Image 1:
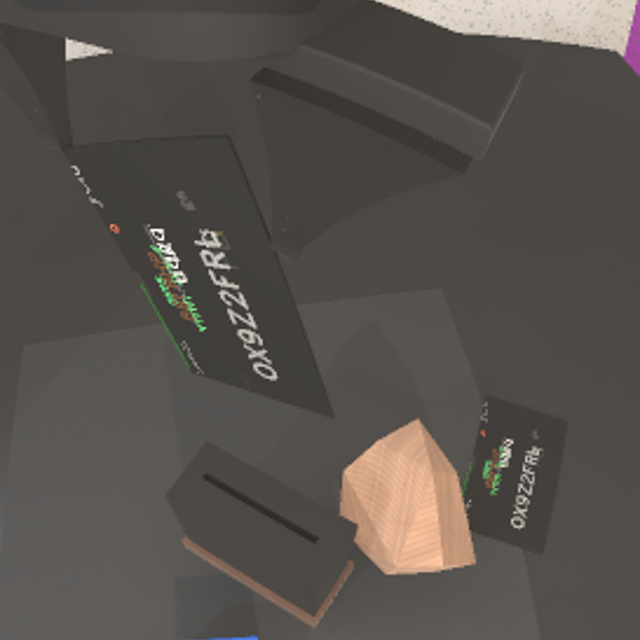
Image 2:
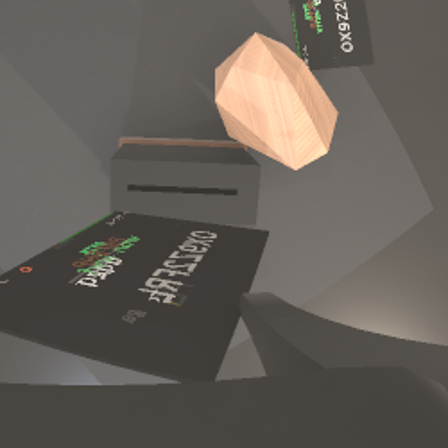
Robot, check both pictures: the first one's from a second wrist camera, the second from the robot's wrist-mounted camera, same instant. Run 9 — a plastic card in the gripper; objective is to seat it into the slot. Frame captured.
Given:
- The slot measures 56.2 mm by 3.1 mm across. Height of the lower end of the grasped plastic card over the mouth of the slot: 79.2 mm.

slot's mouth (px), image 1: (258, 507)
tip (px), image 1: (257, 392)
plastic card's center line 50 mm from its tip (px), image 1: (195, 264)
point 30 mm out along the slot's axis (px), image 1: (253, 478)
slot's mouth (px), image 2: (182, 190)
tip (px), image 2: (189, 221)
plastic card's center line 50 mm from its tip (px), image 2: (134, 275)
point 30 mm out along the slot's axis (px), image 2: (183, 205)
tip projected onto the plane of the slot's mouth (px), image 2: (184, 174)
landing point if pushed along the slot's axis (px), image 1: (270, 492)
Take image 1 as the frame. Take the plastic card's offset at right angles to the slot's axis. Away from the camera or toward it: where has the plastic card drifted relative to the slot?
Away from it
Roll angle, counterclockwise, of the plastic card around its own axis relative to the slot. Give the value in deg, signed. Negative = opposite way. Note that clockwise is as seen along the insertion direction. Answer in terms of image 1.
0
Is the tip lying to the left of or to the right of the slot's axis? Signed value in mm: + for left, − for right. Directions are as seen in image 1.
-5.6
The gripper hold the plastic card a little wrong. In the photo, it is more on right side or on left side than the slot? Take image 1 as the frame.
Right side
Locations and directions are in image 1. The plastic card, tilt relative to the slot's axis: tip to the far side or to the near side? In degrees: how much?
near side, 12°
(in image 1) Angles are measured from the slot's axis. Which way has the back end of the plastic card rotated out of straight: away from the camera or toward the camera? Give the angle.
Away from the camera, 12°
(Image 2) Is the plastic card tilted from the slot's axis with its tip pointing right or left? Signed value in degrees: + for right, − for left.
17
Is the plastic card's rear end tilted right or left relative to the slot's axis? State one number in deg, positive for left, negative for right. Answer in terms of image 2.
17
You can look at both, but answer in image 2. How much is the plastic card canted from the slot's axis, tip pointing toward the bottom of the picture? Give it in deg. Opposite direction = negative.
1
